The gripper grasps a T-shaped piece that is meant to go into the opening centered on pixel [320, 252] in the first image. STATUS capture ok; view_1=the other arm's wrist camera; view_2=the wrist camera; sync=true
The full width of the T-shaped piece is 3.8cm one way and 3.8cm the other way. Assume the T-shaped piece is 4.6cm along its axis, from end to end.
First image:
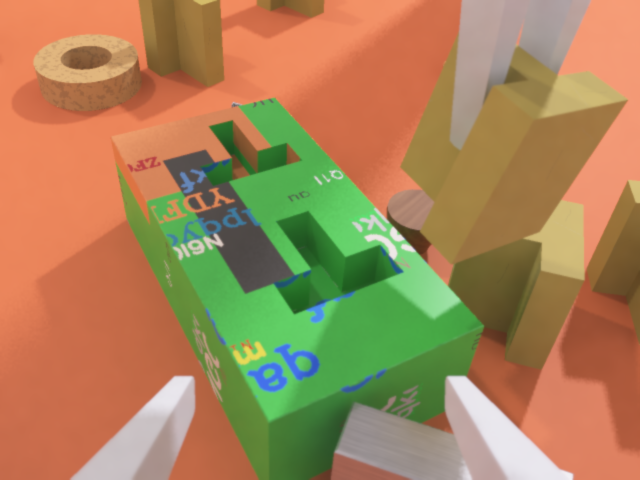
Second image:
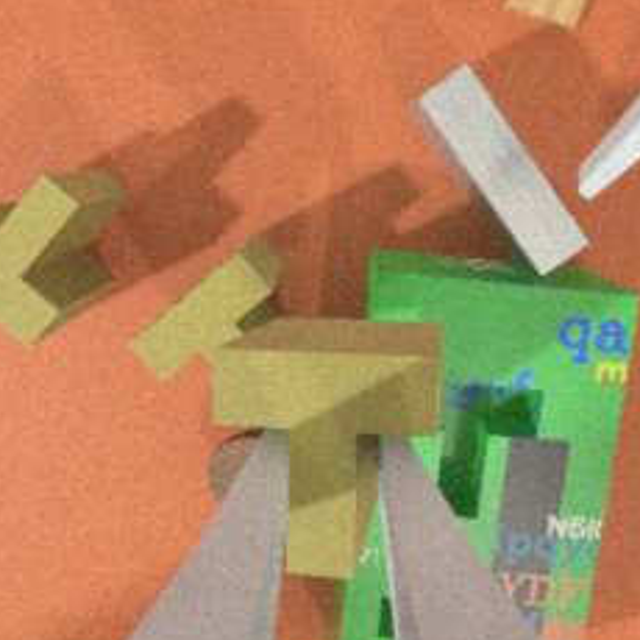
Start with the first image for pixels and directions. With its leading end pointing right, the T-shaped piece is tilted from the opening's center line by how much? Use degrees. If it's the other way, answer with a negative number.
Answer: -12
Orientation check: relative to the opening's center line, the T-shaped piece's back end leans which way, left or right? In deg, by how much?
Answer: Right, 12 deg
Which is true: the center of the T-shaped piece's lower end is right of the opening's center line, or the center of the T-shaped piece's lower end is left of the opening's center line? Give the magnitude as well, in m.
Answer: Right, 0.0378 m
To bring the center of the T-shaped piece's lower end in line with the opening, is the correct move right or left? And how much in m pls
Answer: Left, 0.0378 m
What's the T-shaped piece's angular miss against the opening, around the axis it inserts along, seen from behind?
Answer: 5 degrees counterclockwise
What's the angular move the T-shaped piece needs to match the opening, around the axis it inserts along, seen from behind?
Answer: 5 degrees clockwise
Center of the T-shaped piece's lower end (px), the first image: [453, 203]
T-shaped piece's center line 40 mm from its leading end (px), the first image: [515, 86]
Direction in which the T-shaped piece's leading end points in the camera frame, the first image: [-0.26, 0.70, 0.66]
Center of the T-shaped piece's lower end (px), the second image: [359, 400]
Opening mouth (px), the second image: [463, 451]
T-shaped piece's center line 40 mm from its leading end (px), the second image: [328, 453]
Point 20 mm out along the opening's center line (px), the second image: [478, 486]
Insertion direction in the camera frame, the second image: [0.00, -0.16, 0.99]
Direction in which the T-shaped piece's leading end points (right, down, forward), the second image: [0.17, -0.05, 0.98]
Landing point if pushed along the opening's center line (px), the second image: [355, 368]
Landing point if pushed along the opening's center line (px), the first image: [439, 262]
